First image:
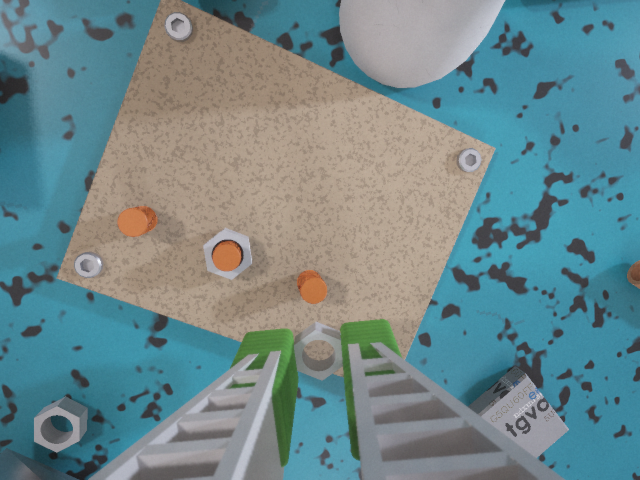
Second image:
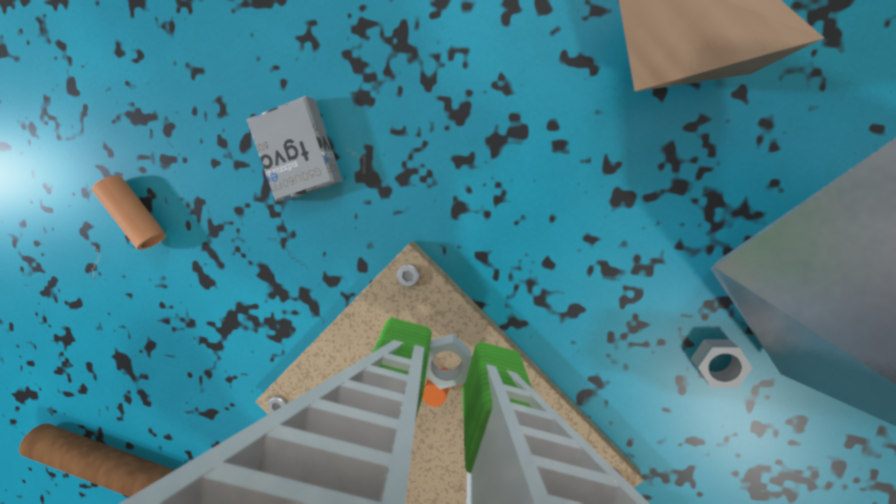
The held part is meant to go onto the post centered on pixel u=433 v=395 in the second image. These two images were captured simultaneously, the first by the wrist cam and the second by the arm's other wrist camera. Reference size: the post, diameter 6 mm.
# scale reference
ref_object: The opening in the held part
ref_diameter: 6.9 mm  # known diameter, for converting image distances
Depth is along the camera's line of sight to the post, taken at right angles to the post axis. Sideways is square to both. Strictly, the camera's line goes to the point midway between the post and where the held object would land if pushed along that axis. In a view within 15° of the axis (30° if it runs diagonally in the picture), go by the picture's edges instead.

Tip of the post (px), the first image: (314, 291)
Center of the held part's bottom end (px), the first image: (319, 345)
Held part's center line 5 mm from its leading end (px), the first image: (318, 355)
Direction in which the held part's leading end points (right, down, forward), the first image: [0.01, -0.18, 0.98]
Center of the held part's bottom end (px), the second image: (446, 356)
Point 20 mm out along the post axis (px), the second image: (411, 448)
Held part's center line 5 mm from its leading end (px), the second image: (446, 365)
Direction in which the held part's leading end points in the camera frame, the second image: [0.01, -0.18, 0.98]
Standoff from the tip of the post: 1.7 mm
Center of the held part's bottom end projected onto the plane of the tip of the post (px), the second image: (448, 353)
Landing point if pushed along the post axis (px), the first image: (318, 342)
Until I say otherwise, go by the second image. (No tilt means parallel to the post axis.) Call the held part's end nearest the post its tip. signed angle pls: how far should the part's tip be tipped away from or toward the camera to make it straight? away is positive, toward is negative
-3.6°
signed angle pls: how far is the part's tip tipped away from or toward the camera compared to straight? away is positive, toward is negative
+3.6°
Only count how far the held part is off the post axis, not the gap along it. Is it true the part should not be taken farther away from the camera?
No
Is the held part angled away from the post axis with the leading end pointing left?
Yes
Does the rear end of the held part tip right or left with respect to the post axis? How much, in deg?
Right, 8.7°
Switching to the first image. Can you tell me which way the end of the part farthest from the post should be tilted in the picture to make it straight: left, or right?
Right
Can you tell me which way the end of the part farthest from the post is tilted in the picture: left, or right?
Left
